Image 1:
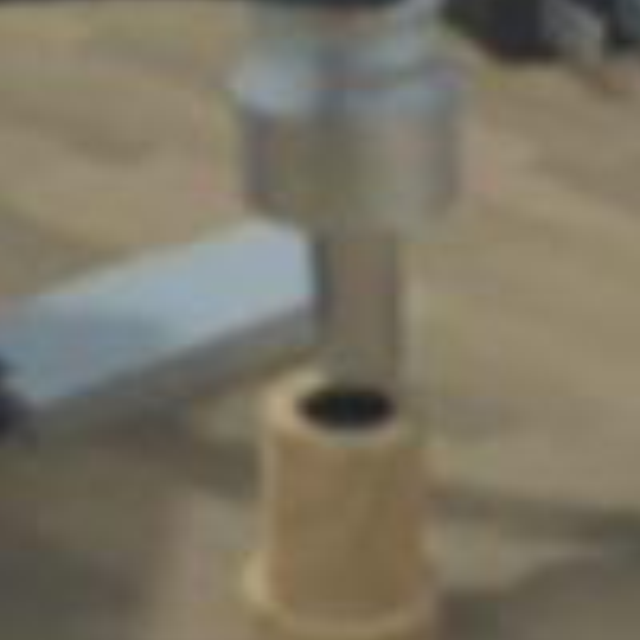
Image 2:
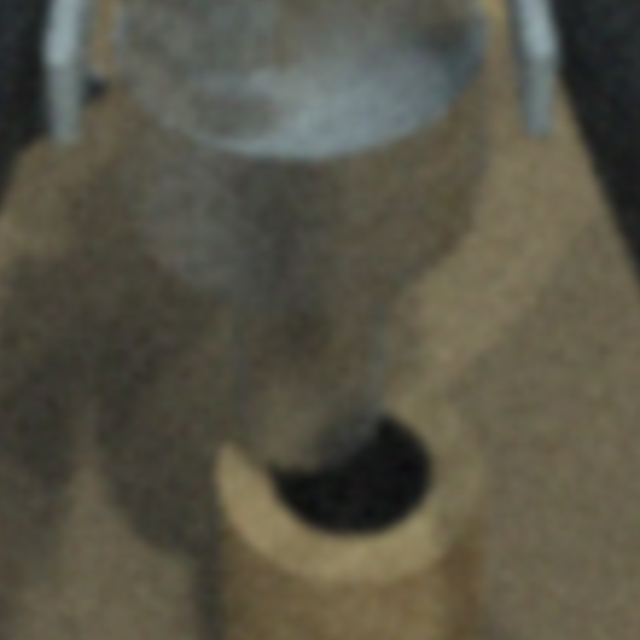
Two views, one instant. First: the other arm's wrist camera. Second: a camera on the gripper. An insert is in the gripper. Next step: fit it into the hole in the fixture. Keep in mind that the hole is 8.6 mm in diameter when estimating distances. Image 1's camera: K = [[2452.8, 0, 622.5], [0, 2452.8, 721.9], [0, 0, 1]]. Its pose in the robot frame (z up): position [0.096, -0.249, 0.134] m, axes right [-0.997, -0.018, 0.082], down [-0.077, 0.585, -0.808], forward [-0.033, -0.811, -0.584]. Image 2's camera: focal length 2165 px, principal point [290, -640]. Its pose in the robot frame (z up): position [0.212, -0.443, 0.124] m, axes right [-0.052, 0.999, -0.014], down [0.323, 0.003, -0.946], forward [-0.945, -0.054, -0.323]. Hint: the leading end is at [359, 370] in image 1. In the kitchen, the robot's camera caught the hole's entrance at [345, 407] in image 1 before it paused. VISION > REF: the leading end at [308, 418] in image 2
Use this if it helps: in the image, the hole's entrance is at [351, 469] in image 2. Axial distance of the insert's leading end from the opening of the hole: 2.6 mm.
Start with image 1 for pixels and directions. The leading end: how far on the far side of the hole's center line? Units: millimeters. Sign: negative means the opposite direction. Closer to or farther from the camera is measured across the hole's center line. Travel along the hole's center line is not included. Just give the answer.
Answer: 2.3
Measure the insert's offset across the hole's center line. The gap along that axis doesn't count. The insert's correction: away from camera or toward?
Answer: Toward the camera.
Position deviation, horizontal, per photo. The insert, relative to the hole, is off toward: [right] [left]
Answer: Right
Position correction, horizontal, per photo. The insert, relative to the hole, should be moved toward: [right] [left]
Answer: Left
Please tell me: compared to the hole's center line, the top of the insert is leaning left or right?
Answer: Left
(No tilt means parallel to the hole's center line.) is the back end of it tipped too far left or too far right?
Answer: left
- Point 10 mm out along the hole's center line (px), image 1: [347, 308]
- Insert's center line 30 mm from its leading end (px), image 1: [345, 50]
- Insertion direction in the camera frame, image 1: [-0.08, 0.81, 0.58]
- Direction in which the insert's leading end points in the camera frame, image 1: [-0.02, 0.81, 0.58]
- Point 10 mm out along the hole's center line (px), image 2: [350, 328]
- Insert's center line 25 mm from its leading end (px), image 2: [301, 64]
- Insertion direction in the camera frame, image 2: [0.01, 0.95, 0.32]
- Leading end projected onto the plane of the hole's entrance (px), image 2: [308, 454]
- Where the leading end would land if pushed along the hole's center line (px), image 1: [358, 396]
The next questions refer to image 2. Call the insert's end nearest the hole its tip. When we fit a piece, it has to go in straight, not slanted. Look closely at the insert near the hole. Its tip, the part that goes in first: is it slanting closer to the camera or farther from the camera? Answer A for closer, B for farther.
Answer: B
